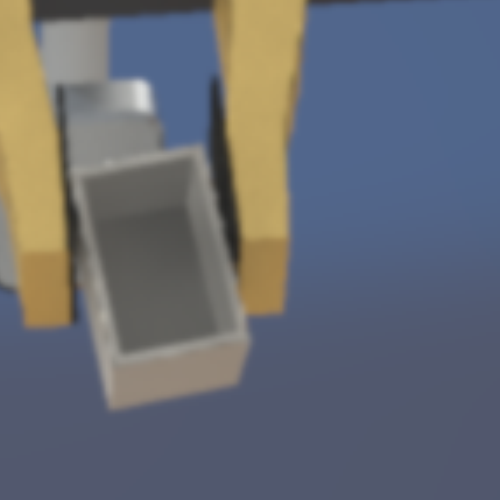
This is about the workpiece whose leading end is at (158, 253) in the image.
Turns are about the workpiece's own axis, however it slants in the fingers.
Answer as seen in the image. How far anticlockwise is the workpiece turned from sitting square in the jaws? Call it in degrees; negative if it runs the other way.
8.5
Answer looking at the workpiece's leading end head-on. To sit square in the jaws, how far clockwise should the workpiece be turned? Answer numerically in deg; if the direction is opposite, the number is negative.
8.5
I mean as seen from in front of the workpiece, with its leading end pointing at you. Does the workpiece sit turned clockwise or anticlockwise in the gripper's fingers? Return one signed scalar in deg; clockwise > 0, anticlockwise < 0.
-8.5
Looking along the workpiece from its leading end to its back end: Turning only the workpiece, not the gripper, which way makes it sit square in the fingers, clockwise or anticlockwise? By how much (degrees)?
8.5° clockwise
